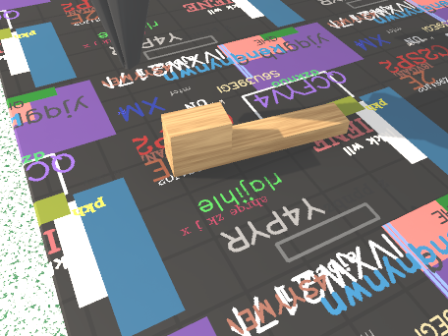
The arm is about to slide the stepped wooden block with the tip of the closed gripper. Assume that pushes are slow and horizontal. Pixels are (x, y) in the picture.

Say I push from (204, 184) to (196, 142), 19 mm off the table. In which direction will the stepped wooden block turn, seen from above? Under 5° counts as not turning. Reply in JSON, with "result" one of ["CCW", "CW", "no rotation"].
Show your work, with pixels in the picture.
In the picture, it goes mostly up.
The center of mass is at (236, 135).
The push's line passes left of the center of mass.
Pushing up, left of the center of mass, turns it clockwise.
Answer: {"result": "CW"}
